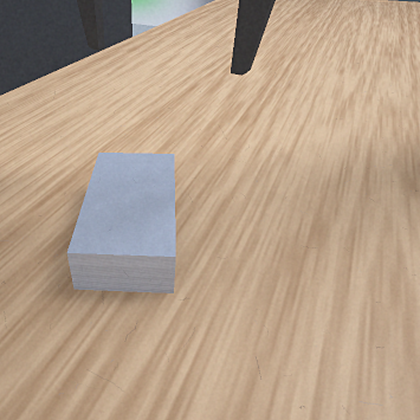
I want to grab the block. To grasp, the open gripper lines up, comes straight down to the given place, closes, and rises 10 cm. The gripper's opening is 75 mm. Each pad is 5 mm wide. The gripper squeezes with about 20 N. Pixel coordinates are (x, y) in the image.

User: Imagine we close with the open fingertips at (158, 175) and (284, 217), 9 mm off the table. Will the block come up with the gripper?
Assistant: No.
